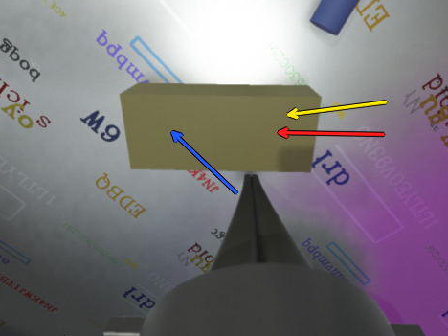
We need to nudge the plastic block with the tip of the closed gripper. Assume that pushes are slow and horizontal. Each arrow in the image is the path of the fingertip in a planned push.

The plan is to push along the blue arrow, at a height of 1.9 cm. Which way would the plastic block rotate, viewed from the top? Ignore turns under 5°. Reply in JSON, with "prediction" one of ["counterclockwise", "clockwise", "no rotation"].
{"prediction": "clockwise"}
